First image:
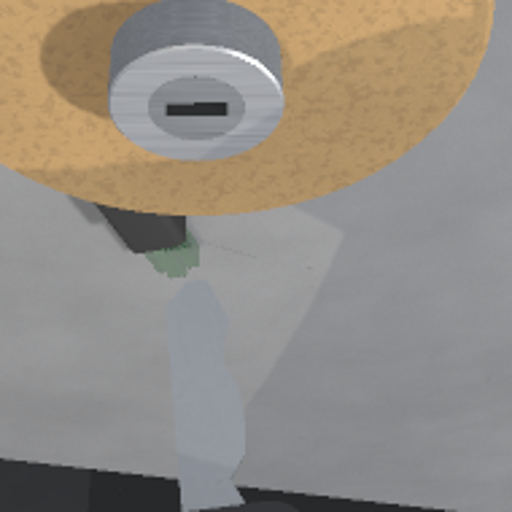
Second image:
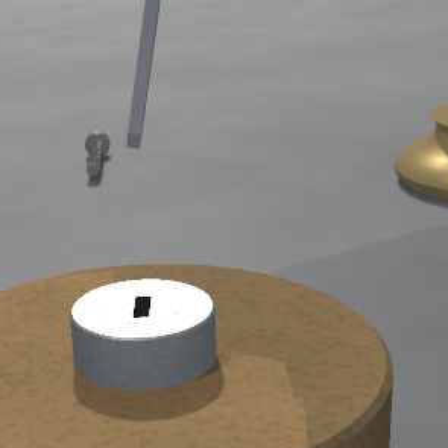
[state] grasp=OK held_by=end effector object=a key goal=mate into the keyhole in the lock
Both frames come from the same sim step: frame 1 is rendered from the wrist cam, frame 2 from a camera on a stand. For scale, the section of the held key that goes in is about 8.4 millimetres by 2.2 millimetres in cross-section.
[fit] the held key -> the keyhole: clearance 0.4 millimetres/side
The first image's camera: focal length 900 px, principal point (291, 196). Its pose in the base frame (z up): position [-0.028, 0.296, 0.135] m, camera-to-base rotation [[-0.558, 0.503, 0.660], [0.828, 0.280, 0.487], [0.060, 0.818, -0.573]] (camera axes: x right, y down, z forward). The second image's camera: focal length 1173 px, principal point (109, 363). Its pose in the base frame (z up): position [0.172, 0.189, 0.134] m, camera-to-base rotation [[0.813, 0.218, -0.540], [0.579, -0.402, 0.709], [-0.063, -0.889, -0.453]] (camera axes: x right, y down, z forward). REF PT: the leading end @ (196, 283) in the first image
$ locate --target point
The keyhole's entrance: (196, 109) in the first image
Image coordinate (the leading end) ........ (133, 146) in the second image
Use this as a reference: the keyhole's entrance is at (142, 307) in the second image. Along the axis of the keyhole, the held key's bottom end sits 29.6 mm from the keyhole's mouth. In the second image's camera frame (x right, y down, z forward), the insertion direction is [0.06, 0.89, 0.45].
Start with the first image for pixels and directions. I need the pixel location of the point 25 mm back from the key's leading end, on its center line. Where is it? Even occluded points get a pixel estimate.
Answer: (215, 483)
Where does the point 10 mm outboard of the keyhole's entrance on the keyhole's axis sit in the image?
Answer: (196, 162)
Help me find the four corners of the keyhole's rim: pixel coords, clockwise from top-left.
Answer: (165, 103), (227, 102), (227, 115), (166, 115)
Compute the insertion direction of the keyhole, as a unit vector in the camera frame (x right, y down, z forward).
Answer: [-0.06, -0.82, 0.57]
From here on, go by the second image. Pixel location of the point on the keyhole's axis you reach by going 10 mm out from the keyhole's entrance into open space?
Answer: (139, 255)
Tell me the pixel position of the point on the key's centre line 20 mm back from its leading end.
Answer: (149, 24)
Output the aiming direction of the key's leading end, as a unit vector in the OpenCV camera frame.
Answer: [-0.13, 0.91, 0.39]
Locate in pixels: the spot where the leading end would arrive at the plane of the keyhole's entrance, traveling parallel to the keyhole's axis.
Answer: (142, 307)
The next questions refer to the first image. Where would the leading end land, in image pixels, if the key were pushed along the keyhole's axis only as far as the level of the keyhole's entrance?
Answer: (196, 109)
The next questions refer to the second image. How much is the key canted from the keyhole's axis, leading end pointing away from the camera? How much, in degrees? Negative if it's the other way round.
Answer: -4
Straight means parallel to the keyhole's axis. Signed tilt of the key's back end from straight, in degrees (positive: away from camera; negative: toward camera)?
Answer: +4°
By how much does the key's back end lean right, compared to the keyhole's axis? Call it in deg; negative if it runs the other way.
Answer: 11
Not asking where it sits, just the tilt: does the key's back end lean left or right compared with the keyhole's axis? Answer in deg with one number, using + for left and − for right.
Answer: -11
